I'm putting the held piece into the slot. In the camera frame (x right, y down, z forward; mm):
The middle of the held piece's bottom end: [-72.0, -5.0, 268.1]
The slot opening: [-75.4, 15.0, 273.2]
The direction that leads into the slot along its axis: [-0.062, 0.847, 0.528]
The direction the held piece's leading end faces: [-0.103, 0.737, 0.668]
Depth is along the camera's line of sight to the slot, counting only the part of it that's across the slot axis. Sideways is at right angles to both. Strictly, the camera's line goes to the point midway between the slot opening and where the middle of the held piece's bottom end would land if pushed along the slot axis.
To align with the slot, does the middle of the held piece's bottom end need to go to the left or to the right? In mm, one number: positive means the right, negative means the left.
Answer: -3.9
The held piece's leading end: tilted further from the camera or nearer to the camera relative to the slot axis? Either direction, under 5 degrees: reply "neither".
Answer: further
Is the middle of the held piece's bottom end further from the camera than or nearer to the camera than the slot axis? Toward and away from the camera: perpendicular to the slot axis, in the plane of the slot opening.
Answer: further
